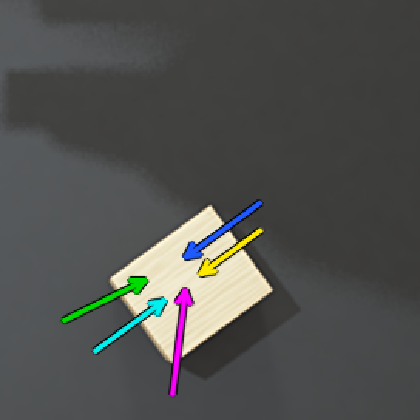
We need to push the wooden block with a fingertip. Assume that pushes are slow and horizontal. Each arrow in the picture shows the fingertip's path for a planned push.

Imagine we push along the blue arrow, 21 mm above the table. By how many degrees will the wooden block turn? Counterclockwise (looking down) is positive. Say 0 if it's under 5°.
19
